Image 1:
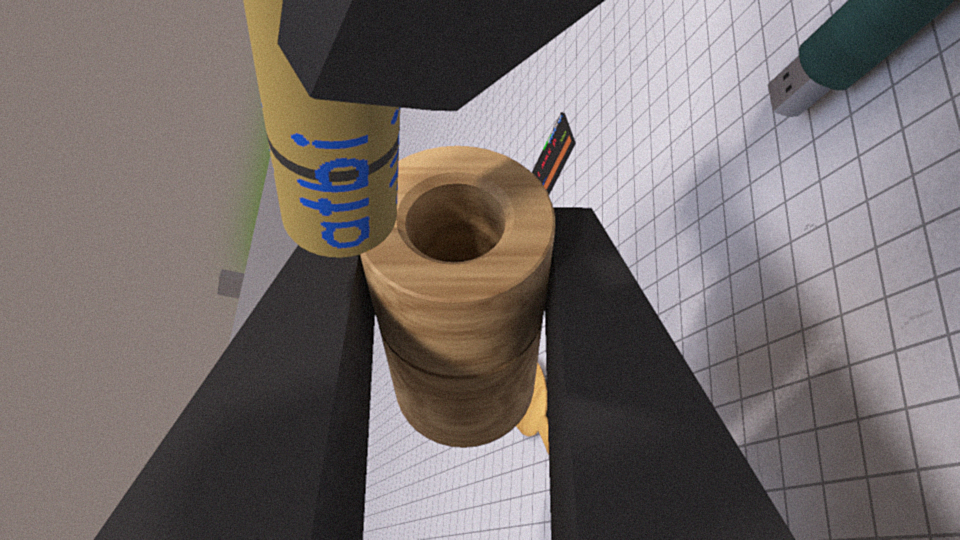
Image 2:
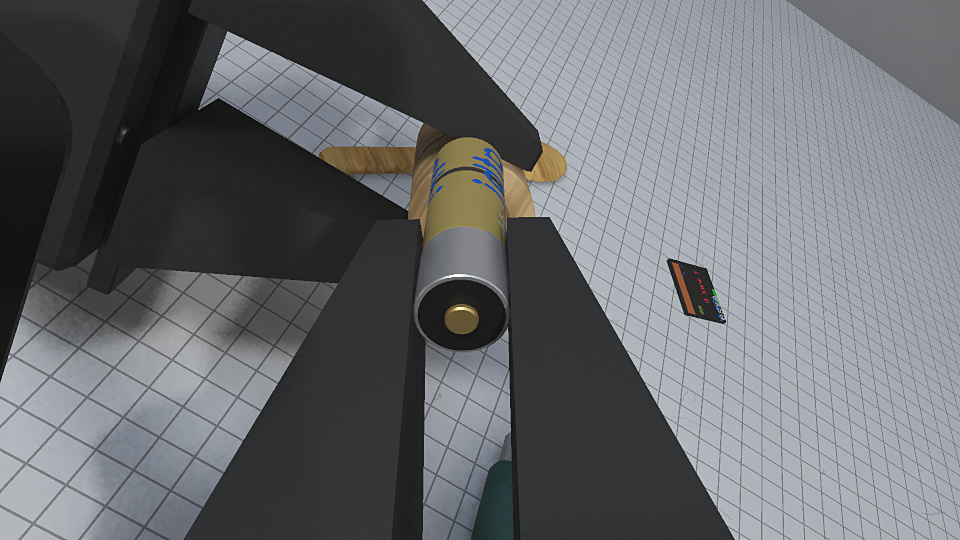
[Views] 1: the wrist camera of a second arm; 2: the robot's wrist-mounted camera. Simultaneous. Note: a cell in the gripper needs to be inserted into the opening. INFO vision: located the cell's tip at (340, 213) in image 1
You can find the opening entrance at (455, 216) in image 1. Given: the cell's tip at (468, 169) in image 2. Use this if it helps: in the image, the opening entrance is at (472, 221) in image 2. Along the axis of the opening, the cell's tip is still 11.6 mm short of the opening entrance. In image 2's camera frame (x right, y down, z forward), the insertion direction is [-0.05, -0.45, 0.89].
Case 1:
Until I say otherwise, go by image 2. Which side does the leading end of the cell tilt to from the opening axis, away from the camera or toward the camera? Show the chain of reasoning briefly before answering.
If it were straight, the cell would be seen about 19° from end-on
It's seen about 25° from end-on
Its back end leans 25 - 19 = 6° away from the camera, so its leading end points toward the camera
So: Toward

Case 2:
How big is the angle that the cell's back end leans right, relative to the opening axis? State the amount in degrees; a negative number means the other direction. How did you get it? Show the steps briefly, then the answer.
Leading end at (468, 169)
50 mm back along its center line: (461, 316)
If it were straight, that would be at (479, 283)
The difference has a component of 20.8 px left
At about 6.95 px/mm, that's 20.8 / 6.95 = 3.0 mm
Its back end leans asin(3.0 / 50) = 3° that way, so its leading end points right
So: -3

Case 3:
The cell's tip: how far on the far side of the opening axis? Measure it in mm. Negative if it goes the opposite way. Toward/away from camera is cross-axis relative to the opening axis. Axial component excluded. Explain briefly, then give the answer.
Image 2: leading end at (468, 169), opening at (472, 221)
Image 1: leading end at (340, 213), opening at (455, 216)
Let g be the gap along the axis, d the offset away from image 2's camera, and s the offset to the right in image 2
s ≈ 0.2 mm
In image 2 it looks -10.7 mm out along the axis: 0.39 g + 0.92 d = -10.7
In image 1 it looks 1.1 mm out along the axis: 0.63 g + 0.38 d + 0.68 s = 1.1
Solving: g = 11.5 mm, d = -16.5 mm
So: -16.5
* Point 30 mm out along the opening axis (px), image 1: (445, 48)
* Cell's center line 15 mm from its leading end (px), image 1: (334, 126)
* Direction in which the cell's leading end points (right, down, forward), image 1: [-0.12, 0.57, 0.81]
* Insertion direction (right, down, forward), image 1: [0.00, 0.57, 0.82]
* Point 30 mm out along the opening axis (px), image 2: (477, 282)
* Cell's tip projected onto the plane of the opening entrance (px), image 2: (466, 152)
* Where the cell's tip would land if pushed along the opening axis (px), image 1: (354, 265)
